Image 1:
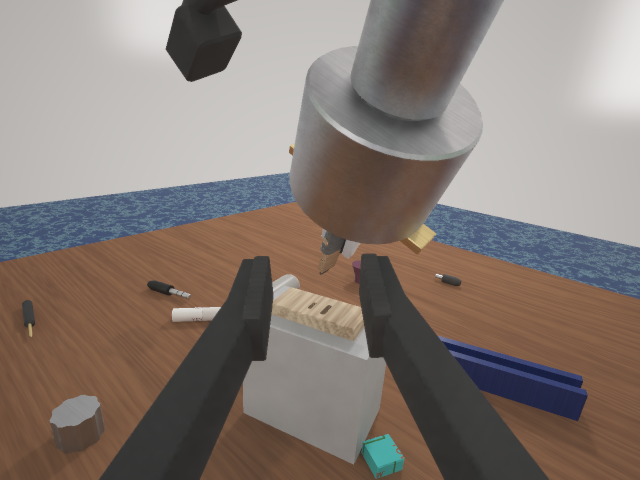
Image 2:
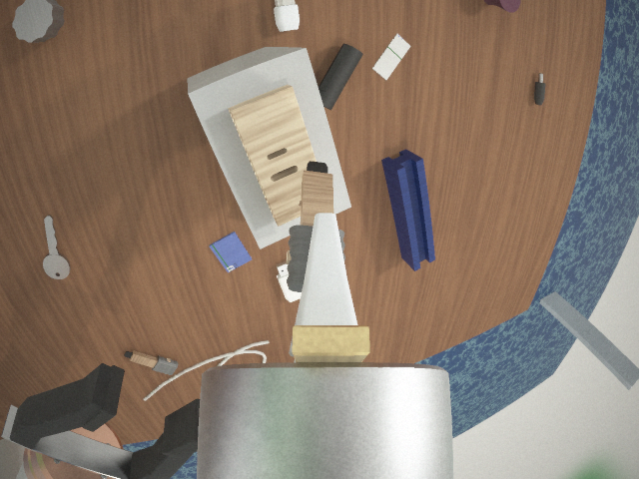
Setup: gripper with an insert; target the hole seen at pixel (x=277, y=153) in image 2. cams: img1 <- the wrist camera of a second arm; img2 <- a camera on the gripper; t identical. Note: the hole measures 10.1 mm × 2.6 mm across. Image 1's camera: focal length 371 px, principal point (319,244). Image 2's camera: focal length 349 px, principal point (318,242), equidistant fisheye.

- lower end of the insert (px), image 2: (317,162)
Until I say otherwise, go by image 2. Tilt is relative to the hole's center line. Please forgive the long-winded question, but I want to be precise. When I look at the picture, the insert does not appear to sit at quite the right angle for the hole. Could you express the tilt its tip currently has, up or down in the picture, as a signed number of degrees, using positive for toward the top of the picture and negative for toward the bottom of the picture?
+29°
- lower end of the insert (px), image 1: (324,272)
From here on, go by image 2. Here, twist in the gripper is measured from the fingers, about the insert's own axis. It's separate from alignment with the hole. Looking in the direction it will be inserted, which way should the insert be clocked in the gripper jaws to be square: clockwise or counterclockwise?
Counterclockwise
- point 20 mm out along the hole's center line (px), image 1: (313,279)
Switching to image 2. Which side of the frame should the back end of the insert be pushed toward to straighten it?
Right
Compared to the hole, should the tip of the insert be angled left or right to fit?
Left.
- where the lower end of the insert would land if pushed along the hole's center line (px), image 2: (301,148)
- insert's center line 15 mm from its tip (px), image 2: (317,191)
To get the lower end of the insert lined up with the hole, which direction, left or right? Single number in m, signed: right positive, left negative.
-0.012
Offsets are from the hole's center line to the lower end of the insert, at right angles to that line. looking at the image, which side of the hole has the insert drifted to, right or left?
right
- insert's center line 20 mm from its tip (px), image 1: (330,257)
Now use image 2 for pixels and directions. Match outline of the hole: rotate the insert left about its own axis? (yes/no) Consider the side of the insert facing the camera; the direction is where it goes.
yes
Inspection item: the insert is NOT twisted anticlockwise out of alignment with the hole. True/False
True
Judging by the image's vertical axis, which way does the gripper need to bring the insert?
Down
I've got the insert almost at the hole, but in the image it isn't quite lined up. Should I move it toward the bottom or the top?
bottom
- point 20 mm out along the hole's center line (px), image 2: (289,167)
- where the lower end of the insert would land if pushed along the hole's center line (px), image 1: (322,299)
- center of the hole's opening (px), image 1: (312,305)
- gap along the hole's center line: 0.022 m
